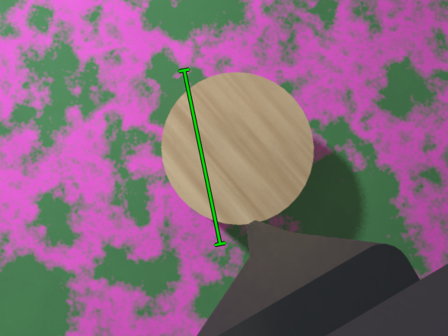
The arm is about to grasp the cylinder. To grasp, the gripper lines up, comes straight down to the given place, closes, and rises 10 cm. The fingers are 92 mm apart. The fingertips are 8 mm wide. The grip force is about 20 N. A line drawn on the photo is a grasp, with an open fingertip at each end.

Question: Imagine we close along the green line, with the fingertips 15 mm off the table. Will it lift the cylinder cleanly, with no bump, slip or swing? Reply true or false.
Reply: true
